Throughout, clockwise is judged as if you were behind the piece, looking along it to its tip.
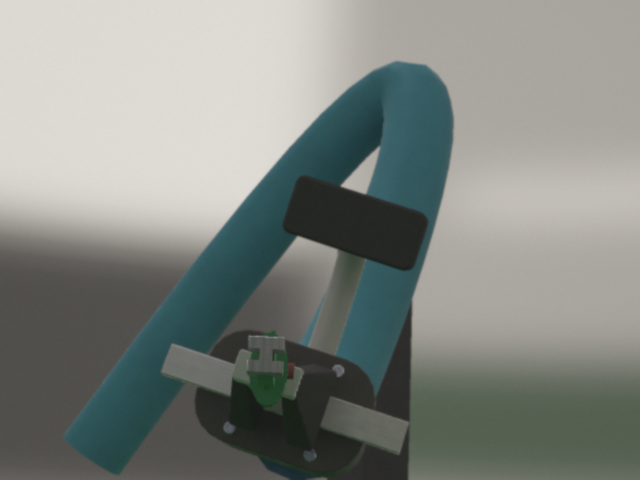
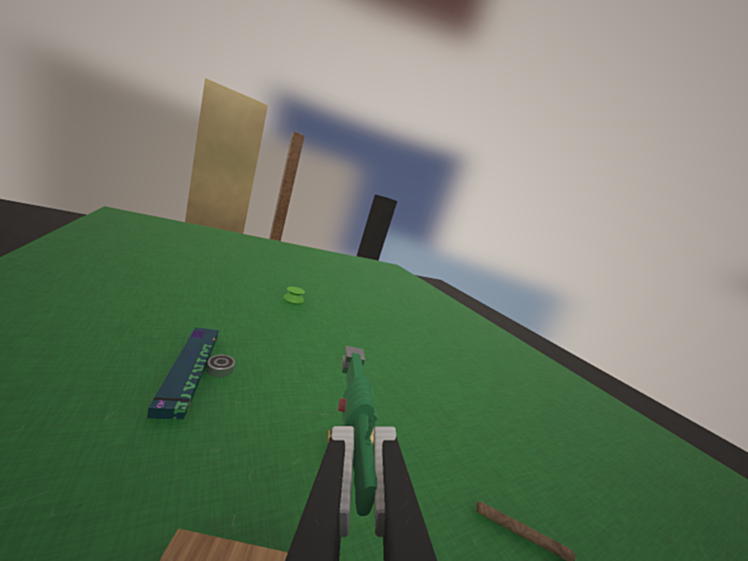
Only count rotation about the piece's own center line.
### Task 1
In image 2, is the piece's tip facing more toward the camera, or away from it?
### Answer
away
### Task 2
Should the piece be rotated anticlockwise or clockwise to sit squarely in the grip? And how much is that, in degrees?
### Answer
anticlockwise, 16°
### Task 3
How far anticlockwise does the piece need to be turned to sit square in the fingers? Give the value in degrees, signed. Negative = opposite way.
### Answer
16
